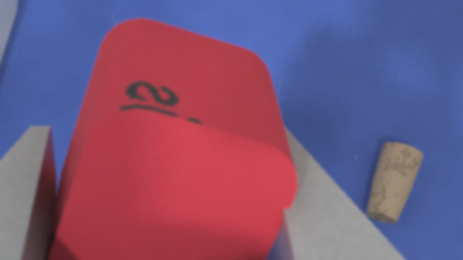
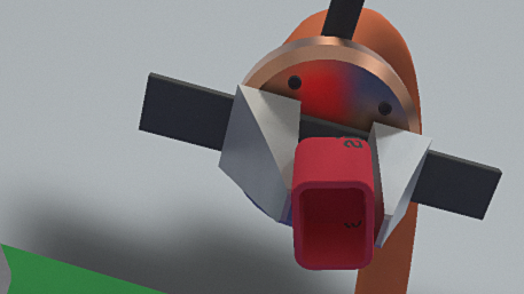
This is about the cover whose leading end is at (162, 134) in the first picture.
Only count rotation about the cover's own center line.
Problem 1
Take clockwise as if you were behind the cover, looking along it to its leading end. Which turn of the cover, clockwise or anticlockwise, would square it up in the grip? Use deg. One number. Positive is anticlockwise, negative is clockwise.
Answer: 18
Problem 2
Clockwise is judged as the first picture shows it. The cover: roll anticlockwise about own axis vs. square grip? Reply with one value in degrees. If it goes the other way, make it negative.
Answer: -18
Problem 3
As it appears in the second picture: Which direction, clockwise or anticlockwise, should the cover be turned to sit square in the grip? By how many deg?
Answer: Clockwise, 18°
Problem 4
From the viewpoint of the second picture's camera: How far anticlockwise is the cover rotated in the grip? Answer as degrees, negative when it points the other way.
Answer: 18
